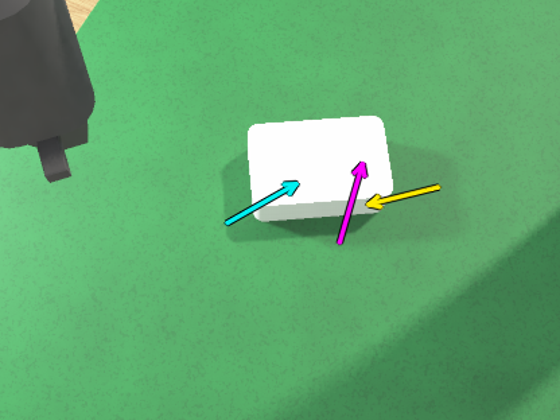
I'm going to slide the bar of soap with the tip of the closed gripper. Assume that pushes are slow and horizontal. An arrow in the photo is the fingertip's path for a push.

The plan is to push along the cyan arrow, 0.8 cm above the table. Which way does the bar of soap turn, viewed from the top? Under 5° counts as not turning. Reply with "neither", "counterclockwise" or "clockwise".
neither
